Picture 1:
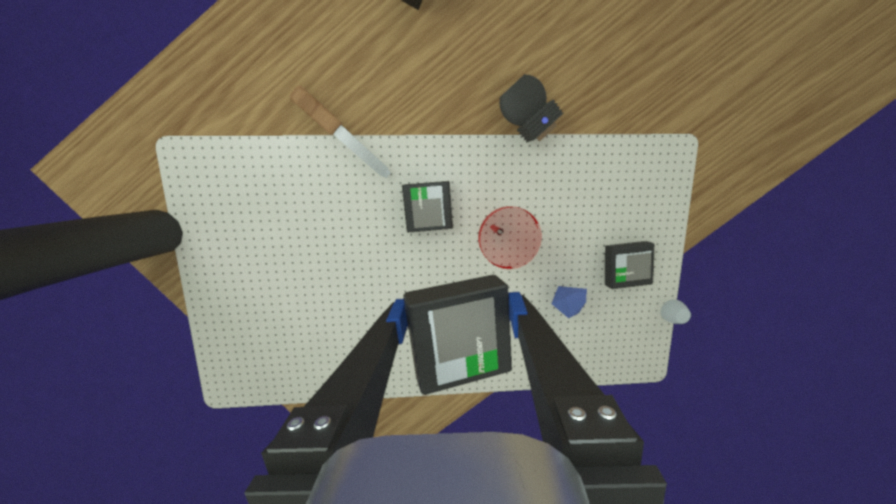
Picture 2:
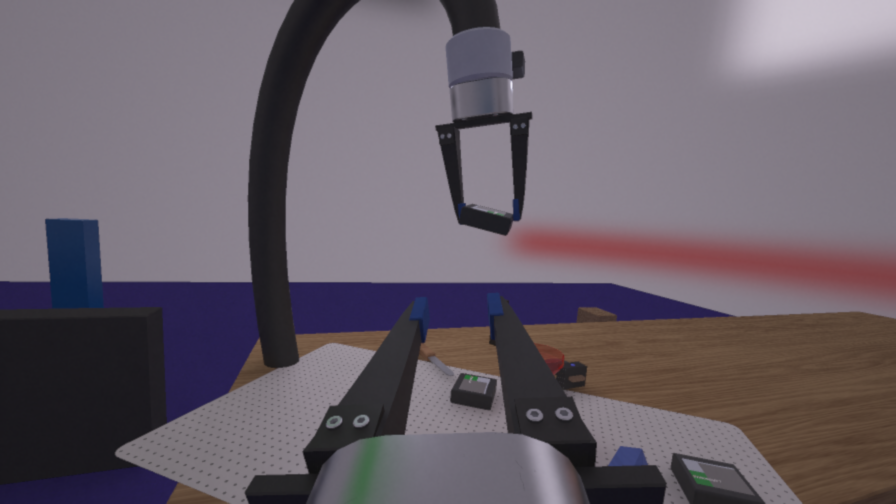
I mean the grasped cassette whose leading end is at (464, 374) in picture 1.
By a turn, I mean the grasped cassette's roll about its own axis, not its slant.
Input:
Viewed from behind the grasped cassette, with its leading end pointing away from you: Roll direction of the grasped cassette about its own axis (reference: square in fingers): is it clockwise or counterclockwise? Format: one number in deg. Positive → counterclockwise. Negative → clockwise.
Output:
18.4
